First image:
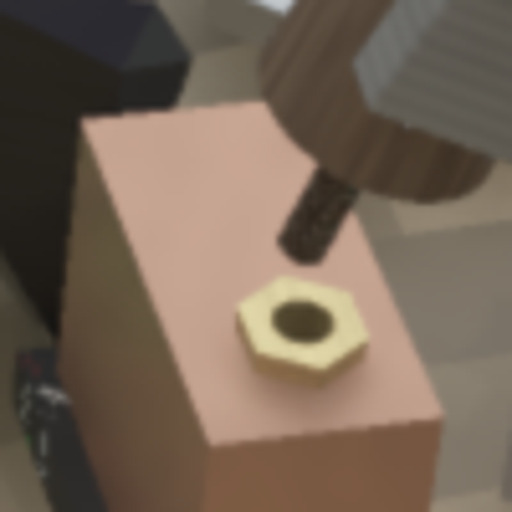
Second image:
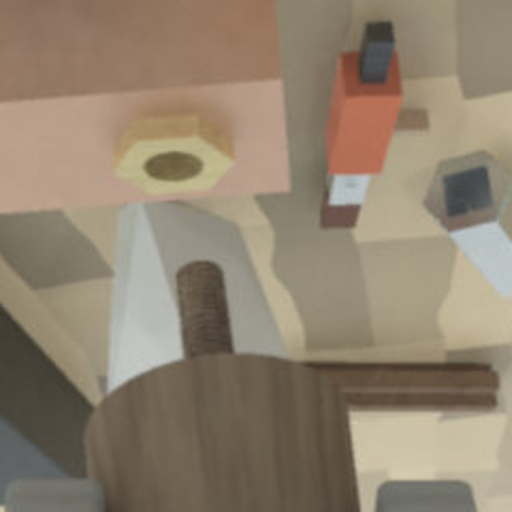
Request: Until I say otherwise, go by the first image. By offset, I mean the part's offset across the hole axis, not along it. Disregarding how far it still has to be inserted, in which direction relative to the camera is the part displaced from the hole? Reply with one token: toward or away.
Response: toward

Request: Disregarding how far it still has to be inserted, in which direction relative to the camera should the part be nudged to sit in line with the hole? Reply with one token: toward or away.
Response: away

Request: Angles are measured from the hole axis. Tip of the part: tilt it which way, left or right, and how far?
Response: 16.5° to the right

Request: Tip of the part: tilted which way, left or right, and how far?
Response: 16.5° to the left

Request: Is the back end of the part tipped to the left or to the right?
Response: right

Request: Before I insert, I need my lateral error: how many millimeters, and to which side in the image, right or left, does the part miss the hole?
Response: 1.4 mm, left
